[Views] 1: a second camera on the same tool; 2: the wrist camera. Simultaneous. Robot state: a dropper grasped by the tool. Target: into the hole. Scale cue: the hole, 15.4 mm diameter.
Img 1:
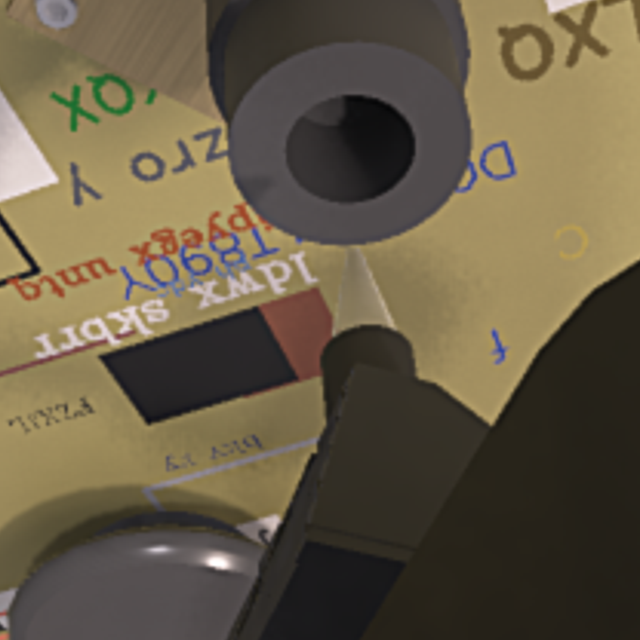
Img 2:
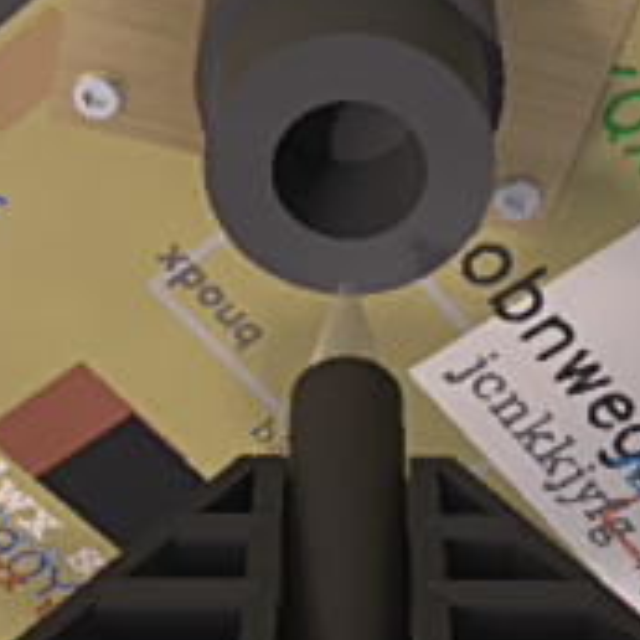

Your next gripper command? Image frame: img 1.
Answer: It's lined up and straight, so slide it straight in.
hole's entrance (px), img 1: (350, 151)
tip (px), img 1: (353, 251)
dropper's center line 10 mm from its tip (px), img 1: (361, 313)
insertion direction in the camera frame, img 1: [-0.10, -0.78, 0.61]
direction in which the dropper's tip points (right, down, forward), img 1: [-0.10, -0.78, 0.61]
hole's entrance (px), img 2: (349, 172)
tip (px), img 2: (347, 290)
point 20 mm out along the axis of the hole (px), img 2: (349, 287)
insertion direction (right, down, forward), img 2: [-0.01, -0.70, 0.71]
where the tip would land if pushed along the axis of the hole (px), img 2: (347, 184)
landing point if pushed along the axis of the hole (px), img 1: (340, 147)
